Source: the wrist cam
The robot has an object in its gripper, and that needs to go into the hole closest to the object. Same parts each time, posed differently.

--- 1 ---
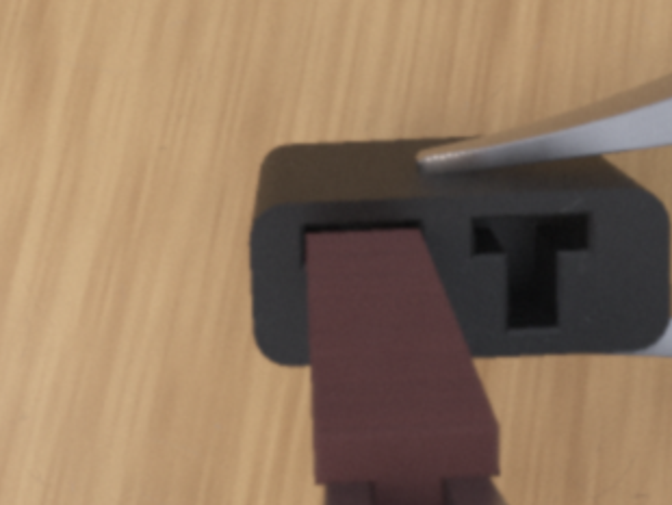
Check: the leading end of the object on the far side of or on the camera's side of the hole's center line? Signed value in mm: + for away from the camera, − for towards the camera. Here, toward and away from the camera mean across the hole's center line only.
0.0
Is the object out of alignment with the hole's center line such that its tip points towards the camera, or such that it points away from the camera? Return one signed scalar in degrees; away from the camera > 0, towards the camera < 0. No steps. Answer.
0
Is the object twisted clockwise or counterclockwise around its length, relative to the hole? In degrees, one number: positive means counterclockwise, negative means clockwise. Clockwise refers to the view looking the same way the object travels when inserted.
0
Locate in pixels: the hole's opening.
(363, 282)

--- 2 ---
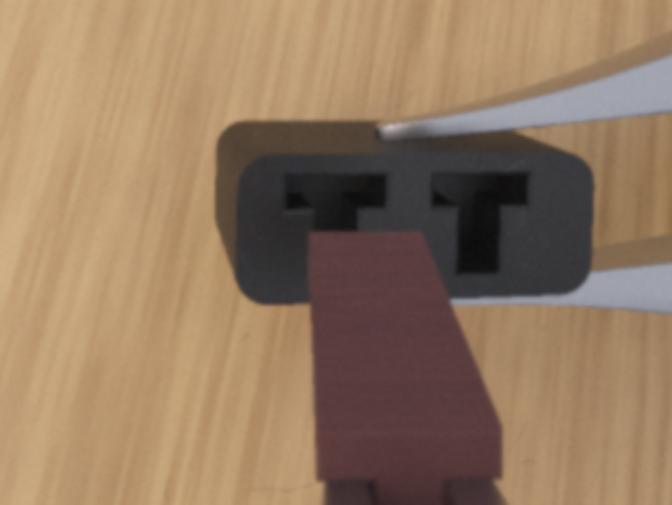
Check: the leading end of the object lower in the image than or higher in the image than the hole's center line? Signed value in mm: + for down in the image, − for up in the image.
5.1
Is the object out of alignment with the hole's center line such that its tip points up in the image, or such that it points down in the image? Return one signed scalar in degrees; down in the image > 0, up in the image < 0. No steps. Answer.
-3
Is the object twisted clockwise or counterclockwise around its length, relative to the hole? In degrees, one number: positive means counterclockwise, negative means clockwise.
2
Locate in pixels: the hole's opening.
(336, 228)

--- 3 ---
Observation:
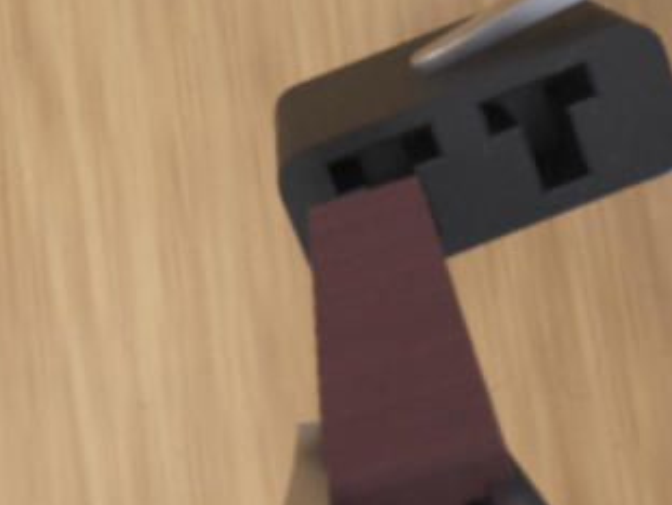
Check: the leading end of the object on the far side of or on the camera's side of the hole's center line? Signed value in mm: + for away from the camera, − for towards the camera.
3.3
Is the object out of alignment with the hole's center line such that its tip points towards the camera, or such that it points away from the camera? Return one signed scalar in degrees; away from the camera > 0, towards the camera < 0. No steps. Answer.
-4
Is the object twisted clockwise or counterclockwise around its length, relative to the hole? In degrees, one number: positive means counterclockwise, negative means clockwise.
-3
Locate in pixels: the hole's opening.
(397, 195)

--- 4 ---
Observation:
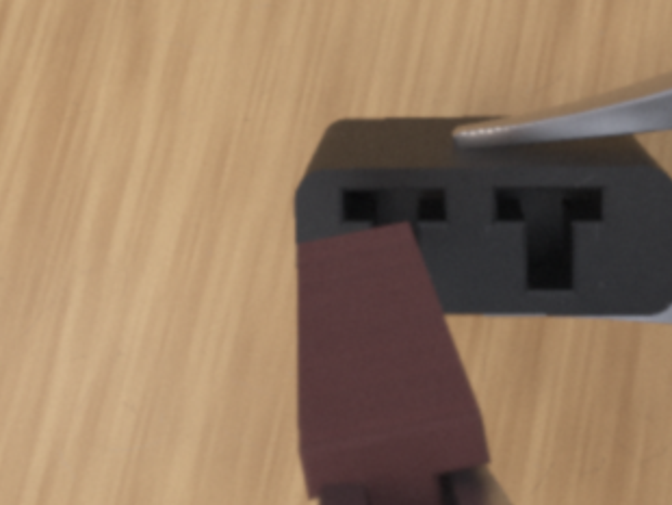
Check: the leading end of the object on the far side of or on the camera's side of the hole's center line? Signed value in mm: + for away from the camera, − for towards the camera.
0.8
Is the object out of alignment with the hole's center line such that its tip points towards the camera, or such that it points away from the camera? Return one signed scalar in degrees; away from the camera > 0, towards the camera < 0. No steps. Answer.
2
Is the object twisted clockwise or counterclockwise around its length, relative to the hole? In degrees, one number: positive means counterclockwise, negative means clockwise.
9
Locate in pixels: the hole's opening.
(395, 241)

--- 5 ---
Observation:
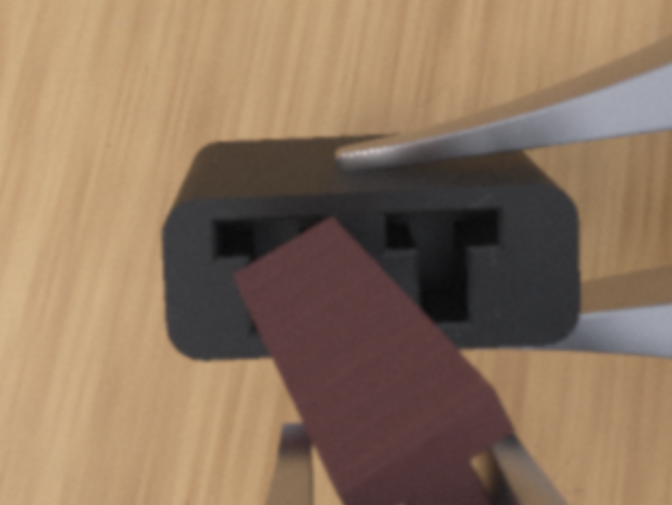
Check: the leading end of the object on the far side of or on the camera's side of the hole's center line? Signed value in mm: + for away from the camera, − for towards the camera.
1.0
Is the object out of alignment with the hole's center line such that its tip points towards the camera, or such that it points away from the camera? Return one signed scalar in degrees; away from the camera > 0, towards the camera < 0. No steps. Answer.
1
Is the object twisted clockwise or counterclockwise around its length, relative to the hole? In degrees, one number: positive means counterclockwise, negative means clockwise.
25
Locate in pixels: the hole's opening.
(275, 277)

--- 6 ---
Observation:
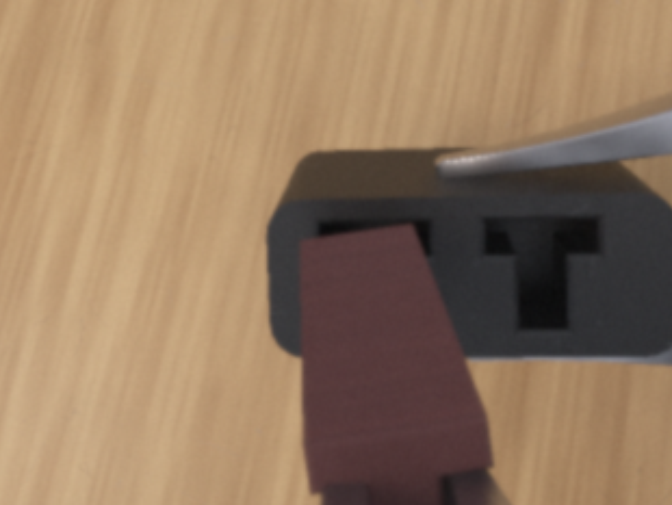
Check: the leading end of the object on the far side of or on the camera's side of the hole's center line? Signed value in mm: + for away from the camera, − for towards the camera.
-1.2
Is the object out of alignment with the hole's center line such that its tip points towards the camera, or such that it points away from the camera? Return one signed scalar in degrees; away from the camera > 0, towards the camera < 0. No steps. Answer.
-2
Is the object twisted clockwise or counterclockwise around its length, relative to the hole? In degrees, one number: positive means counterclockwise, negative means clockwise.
6
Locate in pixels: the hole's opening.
(375, 278)

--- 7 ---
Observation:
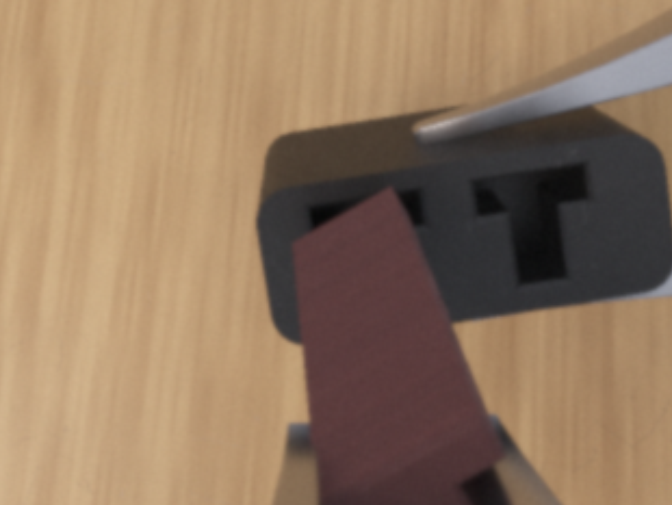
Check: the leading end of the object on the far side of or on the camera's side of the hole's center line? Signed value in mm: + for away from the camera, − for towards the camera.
-1.8
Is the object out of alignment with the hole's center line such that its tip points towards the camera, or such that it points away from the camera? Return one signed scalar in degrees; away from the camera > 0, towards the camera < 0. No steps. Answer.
-6
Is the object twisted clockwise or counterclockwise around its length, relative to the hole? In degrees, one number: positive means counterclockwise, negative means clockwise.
21
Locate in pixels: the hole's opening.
(372, 255)

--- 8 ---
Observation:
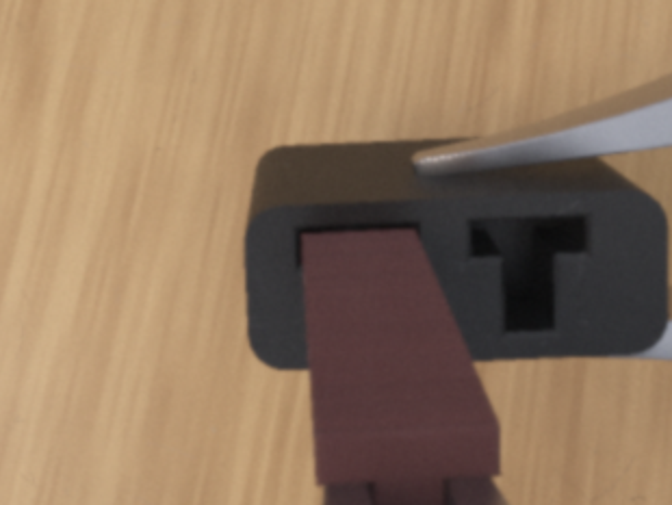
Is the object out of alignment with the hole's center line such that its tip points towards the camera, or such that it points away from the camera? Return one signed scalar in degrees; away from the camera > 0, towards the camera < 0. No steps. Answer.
0
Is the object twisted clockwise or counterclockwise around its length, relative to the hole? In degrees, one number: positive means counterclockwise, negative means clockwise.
0
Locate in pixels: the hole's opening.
(359, 285)
